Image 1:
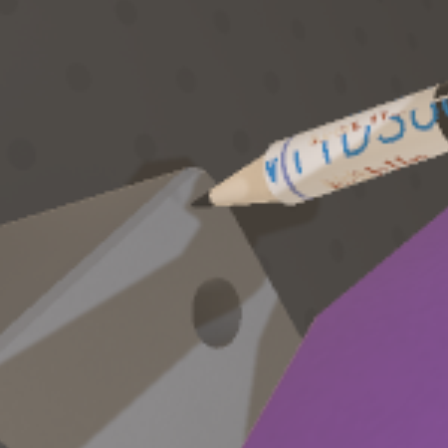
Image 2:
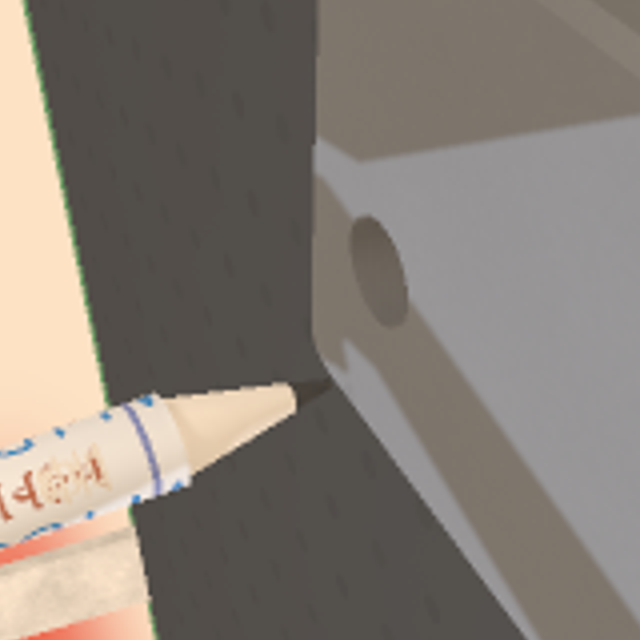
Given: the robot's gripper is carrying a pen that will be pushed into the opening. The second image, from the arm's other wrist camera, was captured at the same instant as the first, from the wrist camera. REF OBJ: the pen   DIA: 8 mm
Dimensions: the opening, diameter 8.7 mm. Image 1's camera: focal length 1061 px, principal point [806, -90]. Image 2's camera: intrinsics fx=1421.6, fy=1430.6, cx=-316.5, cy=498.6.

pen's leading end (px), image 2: [330, 383]
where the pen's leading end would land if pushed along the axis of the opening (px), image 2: [349, 377]
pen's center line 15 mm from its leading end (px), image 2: [150, 446]
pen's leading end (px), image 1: [194, 204]

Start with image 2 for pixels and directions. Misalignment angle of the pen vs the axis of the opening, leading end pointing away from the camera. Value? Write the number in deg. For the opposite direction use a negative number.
-1

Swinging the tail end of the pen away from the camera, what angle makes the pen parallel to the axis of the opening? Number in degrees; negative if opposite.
-1

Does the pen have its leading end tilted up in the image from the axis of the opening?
yes
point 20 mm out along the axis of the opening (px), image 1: [361, 270]

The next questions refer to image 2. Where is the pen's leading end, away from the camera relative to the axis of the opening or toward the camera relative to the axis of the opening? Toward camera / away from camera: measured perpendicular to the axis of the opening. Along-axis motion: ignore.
away
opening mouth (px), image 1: [217, 312]
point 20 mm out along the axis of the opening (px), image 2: [109, 357]

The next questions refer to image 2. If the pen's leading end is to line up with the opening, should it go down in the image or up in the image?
up

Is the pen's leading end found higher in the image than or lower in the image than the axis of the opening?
lower
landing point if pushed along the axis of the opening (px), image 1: [183, 208]
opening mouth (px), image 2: [378, 272]
